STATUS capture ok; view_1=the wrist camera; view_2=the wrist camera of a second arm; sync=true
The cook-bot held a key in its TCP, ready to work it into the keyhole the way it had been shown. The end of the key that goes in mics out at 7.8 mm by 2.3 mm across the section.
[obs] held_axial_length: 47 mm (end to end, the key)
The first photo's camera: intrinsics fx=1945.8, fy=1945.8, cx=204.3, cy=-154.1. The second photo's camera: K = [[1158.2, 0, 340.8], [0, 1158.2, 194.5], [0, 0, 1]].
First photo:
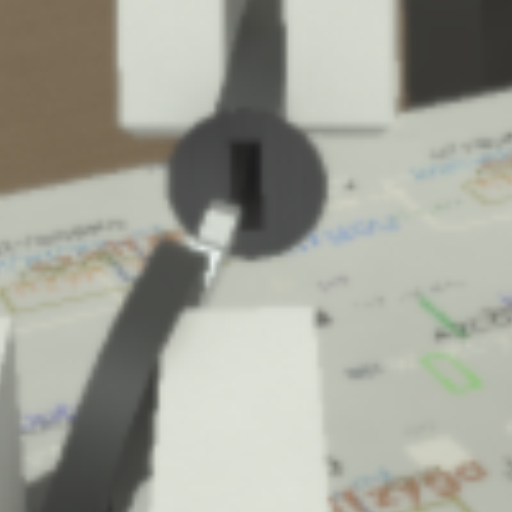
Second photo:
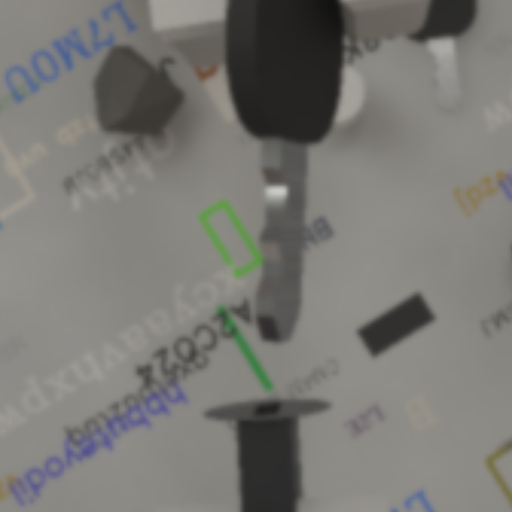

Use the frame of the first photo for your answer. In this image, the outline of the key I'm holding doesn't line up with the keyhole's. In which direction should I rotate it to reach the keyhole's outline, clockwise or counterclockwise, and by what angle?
Counterclockwise, 19°.

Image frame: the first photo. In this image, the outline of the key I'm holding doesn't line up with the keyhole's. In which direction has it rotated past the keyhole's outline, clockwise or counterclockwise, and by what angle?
Clockwise, 19°.

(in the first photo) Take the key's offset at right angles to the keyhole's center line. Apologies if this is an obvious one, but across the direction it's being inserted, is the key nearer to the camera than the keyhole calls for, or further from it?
further

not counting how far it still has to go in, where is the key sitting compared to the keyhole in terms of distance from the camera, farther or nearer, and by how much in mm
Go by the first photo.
farther, 0.9 mm
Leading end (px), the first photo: (222, 227)
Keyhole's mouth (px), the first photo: (246, 184)
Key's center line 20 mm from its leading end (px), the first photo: (164, 345)
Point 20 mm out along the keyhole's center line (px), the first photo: (221, 294)
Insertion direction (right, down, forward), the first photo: [0.11, -0.24, 0.96]
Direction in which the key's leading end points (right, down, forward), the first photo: [0.22, -0.23, 0.95]
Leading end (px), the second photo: (276, 341)
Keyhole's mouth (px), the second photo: (267, 409)
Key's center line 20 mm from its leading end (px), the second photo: (284, 155)
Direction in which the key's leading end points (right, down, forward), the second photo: [-0.05, 1.00, -0.01]
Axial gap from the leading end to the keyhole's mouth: 7.2 mm
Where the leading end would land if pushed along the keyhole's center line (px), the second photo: (280, 407)
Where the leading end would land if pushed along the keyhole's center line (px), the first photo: (231, 191)

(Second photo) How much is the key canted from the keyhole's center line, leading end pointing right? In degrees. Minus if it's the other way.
-6

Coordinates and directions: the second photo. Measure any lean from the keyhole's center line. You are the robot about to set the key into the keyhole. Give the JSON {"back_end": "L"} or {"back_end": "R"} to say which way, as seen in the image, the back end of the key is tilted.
{"back_end": "R"}
